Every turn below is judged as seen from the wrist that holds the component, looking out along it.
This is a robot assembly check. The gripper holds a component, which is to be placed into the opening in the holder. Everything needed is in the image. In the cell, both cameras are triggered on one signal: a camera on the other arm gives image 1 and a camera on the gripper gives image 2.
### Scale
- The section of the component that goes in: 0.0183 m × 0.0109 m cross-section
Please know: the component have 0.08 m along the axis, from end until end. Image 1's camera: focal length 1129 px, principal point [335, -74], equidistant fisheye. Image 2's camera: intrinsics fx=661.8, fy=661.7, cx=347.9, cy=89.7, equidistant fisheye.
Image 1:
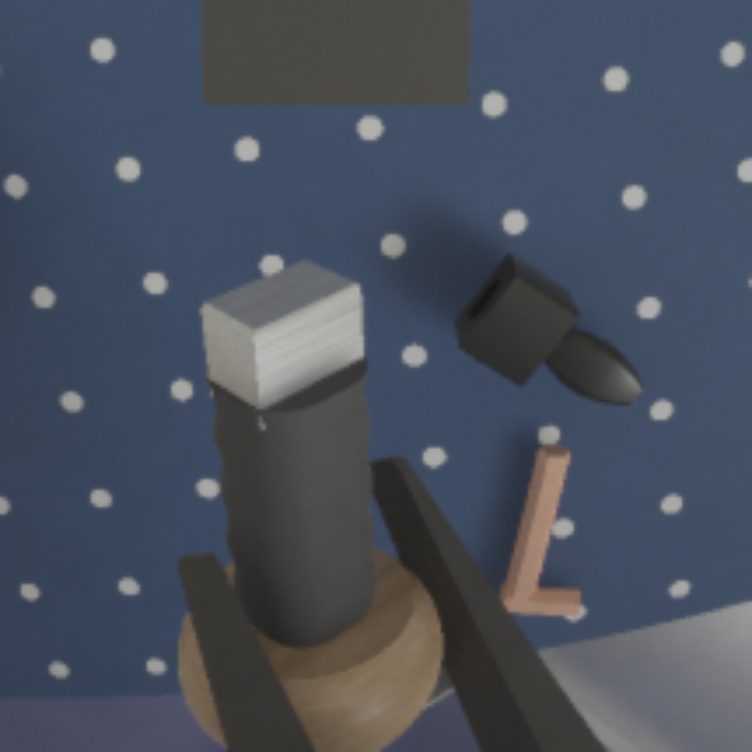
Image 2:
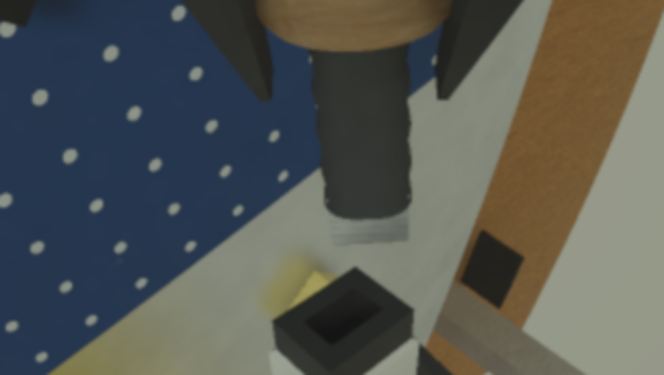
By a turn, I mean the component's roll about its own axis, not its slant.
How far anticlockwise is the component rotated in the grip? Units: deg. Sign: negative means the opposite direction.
0
